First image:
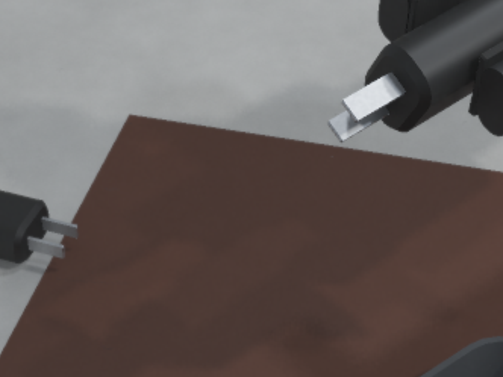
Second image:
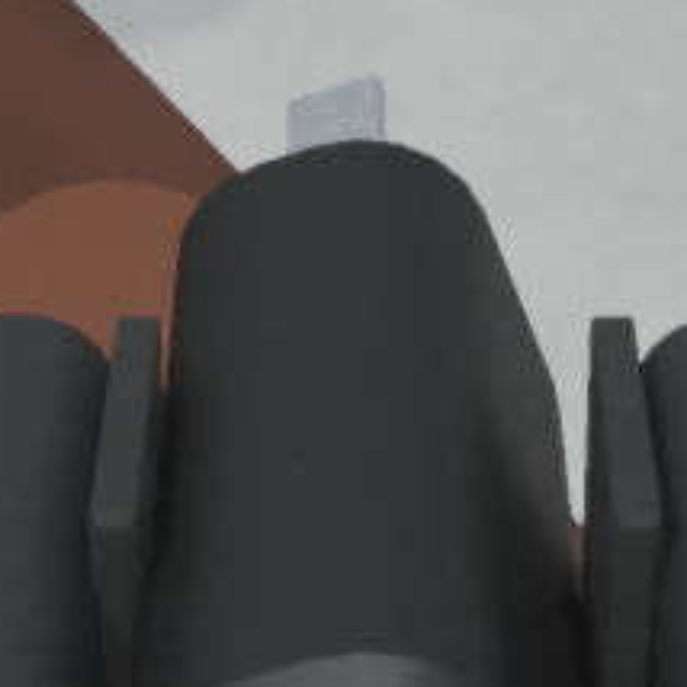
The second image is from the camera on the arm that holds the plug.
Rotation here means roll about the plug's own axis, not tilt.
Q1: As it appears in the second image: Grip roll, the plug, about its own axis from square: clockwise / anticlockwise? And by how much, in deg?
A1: 20 deg anticlockwise
